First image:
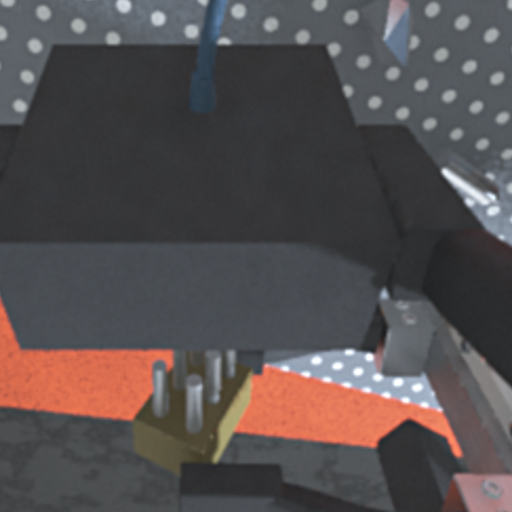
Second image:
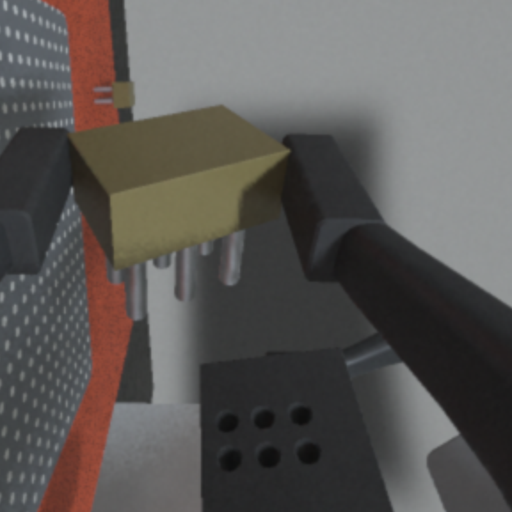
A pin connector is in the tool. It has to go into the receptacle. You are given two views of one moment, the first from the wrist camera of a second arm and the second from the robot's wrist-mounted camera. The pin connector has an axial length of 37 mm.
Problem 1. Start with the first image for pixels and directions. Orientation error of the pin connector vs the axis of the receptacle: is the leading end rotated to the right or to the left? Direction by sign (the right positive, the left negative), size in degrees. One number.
0
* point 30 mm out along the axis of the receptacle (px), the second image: [252, 378]
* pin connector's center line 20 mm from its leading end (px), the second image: [174, 210]
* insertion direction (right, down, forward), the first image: [0.00, -0.74, -0.67]

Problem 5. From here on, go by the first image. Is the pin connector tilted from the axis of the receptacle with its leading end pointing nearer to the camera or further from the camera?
further

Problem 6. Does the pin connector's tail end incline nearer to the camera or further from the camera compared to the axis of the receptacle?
nearer

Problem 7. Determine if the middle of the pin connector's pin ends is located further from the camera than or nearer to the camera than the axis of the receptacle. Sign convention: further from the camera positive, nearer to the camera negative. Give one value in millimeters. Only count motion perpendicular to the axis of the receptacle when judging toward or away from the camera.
13.0
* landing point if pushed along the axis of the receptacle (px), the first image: [198, 171]
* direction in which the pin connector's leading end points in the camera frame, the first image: [0.00, -0.88, -0.47]
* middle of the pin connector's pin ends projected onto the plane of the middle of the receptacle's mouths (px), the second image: [224, 438]
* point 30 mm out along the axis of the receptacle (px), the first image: [198, 300]
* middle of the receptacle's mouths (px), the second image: [265, 435]

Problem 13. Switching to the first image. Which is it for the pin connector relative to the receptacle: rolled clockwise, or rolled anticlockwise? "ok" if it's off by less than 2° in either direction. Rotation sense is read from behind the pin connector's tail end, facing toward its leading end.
anticlockwise
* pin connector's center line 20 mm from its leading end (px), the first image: [195, 391]
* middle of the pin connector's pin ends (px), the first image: [196, 346]

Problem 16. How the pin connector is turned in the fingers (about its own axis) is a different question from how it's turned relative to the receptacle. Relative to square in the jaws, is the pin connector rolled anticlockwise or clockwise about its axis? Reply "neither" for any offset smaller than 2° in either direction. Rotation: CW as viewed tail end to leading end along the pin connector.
anticlockwise
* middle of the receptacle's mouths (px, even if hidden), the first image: [200, 213]
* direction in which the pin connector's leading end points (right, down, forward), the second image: [-0.03, 0.84, 0.54]
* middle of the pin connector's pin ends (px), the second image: [173, 277]

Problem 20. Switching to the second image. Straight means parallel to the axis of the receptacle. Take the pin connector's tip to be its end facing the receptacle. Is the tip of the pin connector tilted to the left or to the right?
The tip is tilted to the left.

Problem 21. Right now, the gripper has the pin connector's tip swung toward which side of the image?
Left
